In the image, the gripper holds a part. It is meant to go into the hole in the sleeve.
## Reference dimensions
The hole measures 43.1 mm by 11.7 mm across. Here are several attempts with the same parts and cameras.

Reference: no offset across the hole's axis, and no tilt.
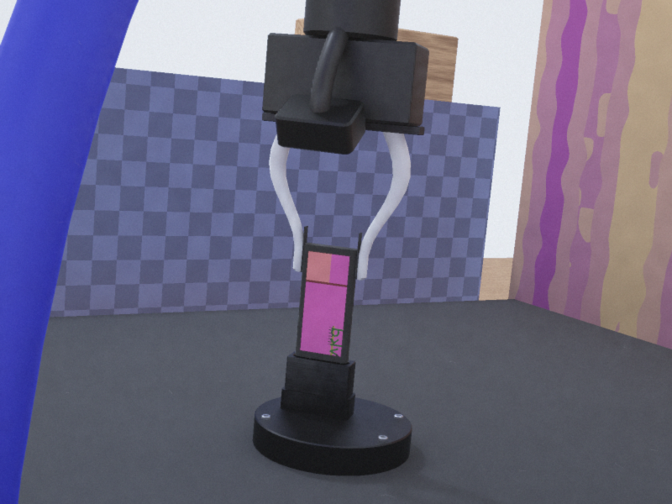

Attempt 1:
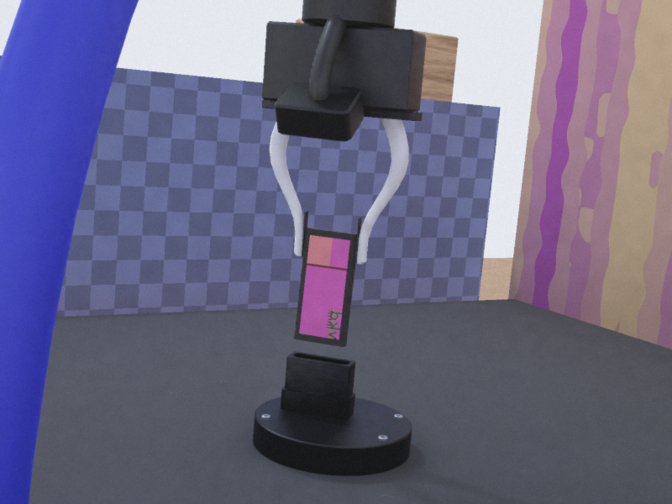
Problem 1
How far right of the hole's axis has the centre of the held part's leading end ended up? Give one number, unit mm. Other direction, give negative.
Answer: -2.2
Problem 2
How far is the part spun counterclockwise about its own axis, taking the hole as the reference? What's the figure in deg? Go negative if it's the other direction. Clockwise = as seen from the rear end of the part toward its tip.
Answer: 0
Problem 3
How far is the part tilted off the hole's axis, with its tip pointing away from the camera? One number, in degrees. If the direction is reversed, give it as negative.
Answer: -3
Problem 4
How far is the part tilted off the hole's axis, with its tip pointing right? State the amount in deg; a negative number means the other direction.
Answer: -1
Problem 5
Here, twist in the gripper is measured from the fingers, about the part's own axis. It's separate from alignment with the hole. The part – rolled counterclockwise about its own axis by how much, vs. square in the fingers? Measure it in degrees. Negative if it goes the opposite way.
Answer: 0
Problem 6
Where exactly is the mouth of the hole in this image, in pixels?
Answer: (321, 358)
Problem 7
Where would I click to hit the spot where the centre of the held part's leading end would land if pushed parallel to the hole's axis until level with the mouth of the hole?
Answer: (318, 354)
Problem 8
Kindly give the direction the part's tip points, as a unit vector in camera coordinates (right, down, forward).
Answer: [-0.11, 0.99, 0.09]

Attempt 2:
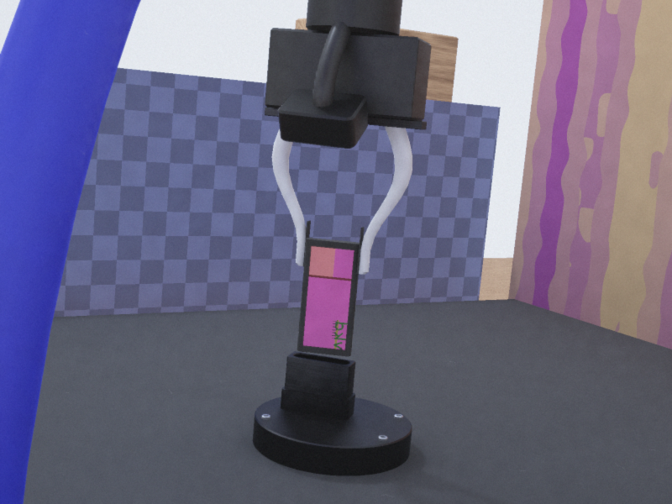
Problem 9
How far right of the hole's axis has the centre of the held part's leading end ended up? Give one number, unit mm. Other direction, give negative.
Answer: 1.4
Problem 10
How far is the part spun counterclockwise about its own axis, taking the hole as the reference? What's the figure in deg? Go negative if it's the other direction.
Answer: 11
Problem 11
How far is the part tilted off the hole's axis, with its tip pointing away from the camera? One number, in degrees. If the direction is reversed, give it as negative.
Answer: 0
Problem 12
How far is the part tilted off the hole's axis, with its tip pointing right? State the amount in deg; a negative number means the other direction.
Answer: 0
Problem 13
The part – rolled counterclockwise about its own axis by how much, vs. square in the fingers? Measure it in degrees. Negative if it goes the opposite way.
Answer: 11
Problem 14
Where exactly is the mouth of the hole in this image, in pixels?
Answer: (321, 358)
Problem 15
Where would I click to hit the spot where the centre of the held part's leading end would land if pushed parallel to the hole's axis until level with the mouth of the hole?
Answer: (323, 357)
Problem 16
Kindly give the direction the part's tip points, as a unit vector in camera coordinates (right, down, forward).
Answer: [-0.09, 0.99, 0.15]

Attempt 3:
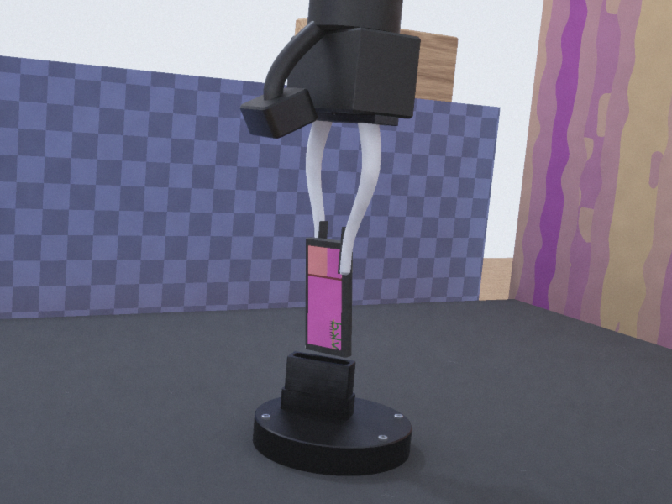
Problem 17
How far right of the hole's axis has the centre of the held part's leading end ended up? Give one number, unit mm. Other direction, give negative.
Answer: 4.4
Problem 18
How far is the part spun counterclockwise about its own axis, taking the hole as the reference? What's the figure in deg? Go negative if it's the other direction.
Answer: -22
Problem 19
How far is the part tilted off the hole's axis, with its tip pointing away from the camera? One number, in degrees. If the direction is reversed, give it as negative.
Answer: 1
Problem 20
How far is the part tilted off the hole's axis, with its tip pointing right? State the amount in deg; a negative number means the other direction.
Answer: 4
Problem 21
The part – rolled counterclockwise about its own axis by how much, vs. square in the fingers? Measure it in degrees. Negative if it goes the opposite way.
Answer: 24
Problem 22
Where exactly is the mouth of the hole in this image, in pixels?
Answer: (321, 358)
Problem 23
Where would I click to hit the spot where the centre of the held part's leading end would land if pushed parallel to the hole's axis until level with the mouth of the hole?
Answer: (327, 357)
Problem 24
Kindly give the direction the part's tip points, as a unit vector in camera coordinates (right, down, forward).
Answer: [-0.01, 0.99, 0.16]

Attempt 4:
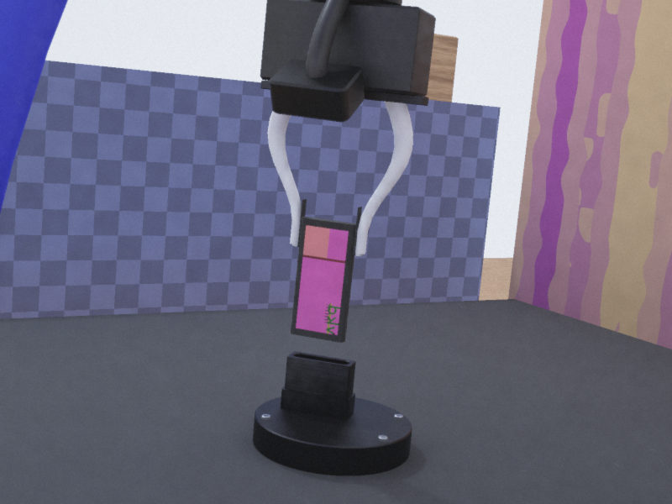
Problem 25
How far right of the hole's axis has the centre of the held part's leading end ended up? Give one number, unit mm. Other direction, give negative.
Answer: -4.2
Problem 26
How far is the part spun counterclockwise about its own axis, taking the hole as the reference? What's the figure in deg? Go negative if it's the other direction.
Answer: 0
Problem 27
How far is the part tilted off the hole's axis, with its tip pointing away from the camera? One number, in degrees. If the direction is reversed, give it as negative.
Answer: 0
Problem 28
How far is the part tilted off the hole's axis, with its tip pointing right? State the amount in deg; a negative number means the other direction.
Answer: -1
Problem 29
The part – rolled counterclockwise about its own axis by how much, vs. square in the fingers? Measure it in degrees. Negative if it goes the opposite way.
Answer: 2
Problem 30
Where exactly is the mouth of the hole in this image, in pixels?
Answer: (321, 358)
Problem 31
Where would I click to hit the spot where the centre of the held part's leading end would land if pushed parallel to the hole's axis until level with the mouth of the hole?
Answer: (315, 365)
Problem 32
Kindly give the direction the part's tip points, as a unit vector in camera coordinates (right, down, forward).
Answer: [-0.10, 0.98, 0.16]
